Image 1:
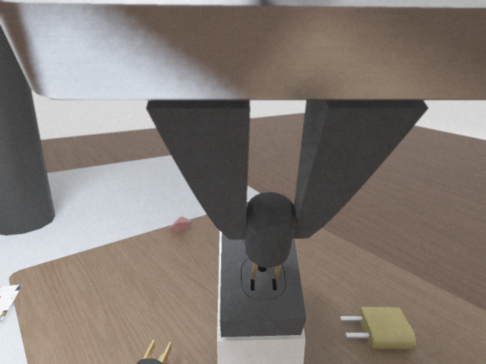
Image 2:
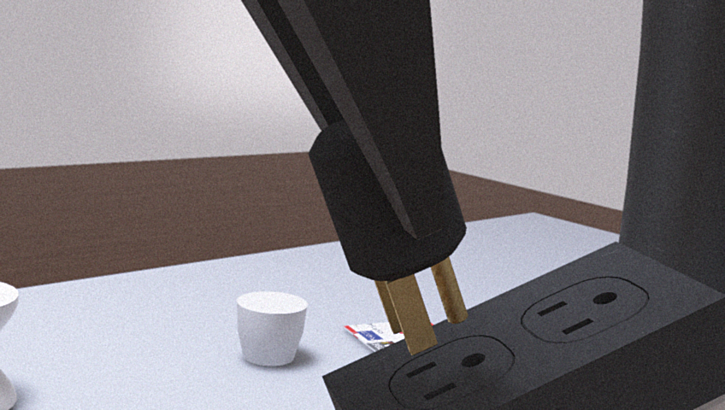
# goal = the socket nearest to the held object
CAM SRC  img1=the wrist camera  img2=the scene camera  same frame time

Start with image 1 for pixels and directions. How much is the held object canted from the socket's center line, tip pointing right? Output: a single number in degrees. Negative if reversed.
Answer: -1

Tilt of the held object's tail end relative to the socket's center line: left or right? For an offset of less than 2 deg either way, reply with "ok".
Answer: ok

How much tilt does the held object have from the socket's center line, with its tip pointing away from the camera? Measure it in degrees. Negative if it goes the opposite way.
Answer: -1

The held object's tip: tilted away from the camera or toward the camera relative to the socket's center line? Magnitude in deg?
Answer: toward, 1 deg
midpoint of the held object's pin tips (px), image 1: (264, 267)
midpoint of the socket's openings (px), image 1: (263, 276)
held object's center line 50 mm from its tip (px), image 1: (271, 209)
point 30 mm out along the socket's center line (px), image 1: (266, 247)
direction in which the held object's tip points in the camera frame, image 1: [-0.04, 0.71, 0.71]
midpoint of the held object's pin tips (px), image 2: (435, 329)
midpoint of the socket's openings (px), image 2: (450, 370)
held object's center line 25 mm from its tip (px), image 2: (402, 231)
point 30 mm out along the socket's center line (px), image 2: (409, 255)
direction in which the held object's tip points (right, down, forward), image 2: [0.31, 0.90, 0.32]
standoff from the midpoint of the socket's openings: 11.1 mm
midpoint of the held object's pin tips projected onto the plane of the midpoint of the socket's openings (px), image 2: (449, 371)
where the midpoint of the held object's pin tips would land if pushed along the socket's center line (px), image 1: (263, 277)
